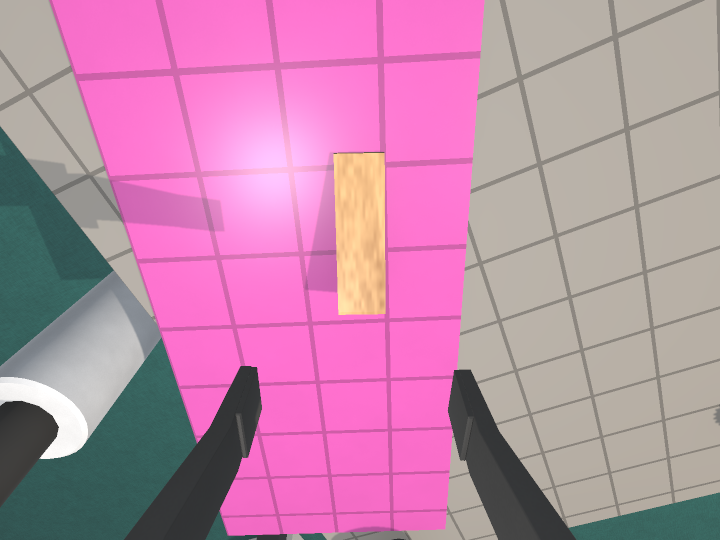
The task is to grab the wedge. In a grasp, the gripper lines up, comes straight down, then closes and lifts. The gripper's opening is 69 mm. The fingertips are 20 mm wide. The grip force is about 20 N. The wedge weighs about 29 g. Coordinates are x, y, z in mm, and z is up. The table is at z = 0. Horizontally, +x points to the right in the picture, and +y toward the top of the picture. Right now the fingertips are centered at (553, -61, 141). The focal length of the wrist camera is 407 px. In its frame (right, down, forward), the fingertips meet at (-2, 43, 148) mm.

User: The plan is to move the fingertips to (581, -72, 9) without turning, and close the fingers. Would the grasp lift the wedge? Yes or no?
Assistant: No
